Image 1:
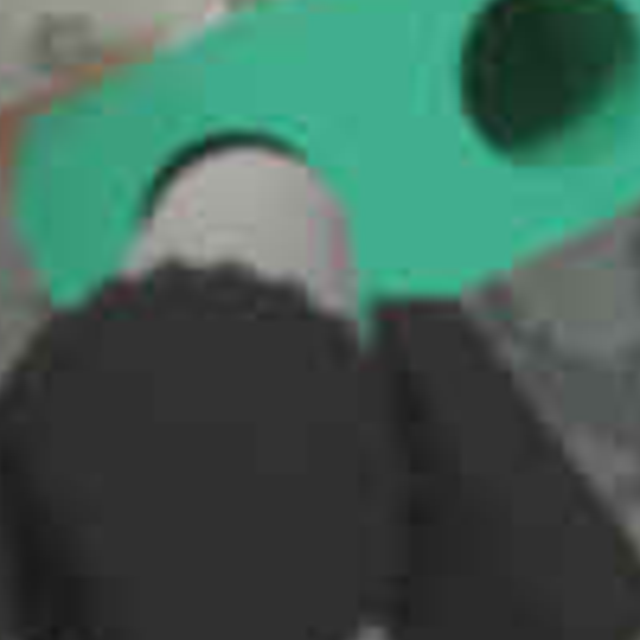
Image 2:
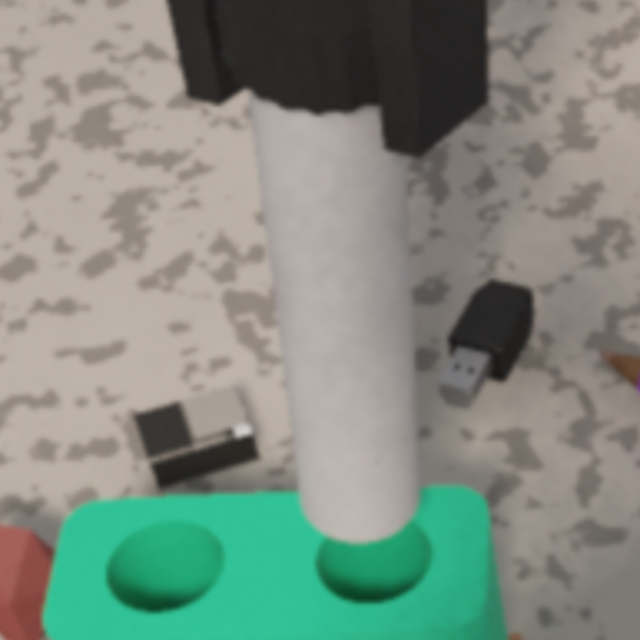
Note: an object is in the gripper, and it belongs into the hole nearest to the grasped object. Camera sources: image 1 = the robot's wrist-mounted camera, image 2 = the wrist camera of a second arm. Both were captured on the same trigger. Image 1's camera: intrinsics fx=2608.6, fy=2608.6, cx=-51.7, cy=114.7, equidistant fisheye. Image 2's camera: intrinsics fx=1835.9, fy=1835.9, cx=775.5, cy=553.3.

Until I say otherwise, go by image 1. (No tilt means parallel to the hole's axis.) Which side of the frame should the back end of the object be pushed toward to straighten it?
Right
